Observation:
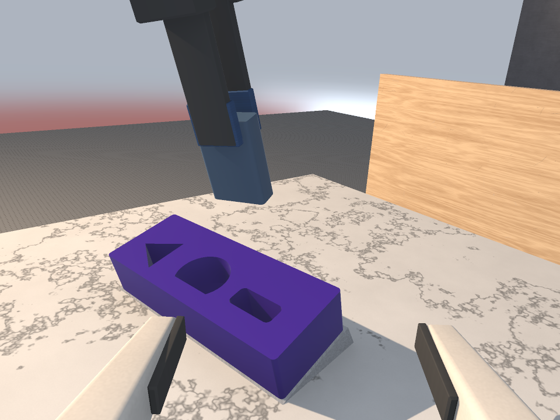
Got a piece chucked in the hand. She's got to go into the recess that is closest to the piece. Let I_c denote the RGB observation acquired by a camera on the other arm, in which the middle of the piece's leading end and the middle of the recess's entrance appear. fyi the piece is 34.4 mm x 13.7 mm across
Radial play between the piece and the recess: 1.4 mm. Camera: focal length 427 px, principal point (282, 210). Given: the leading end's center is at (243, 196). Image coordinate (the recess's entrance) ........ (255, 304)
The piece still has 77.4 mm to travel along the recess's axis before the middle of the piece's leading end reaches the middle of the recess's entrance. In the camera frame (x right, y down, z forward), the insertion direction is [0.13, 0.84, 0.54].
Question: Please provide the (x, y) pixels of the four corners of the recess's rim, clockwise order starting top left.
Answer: (226, 300), (243, 286), (284, 308), (267, 324)

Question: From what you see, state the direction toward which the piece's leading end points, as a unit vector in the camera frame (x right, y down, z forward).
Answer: [0.16, 0.83, 0.54]

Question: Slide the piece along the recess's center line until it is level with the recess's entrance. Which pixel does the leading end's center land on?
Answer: (263, 292)

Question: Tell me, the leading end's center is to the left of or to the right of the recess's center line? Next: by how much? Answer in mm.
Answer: 7.1 mm right

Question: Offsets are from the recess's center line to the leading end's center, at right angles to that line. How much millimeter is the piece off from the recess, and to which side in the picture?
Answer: 7.1 mm to the right

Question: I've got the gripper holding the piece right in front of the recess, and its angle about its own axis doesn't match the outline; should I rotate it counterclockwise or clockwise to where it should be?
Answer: Rotate it 14° clockwise.

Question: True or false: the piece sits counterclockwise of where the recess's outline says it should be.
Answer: True.

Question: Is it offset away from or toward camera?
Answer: Away

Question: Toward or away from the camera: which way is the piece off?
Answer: Away from the camera
